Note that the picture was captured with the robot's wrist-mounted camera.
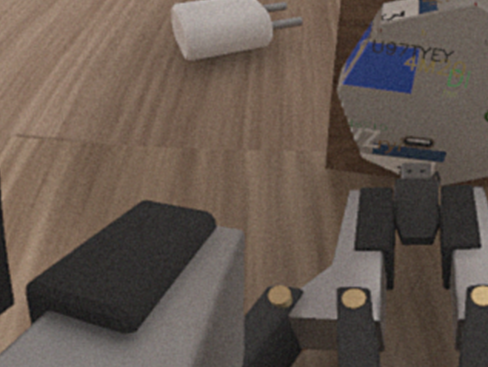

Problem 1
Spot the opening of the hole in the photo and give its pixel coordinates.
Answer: [418, 142]
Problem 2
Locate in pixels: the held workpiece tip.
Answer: [416, 164]
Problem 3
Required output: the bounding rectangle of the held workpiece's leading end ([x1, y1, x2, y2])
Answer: [401, 161, 430, 167]
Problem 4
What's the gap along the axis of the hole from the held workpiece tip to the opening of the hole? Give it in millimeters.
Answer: 9.6 mm
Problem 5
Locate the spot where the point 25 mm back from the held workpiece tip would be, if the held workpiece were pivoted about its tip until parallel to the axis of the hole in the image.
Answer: [417, 233]
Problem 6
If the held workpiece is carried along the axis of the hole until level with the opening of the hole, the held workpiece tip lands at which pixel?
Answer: [415, 143]
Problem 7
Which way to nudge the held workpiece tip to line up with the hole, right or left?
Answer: Right
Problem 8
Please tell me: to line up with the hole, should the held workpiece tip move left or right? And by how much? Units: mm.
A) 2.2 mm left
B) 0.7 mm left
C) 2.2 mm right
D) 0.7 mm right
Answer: D
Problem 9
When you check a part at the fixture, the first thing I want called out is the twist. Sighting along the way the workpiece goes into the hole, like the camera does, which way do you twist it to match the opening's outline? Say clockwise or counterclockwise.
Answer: clockwise
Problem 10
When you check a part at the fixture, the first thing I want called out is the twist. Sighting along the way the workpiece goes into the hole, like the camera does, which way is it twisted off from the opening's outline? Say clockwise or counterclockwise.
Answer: counterclockwise
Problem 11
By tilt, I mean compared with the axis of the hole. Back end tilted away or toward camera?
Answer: away
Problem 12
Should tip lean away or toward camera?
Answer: away
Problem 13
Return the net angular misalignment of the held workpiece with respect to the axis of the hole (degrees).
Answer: 7°
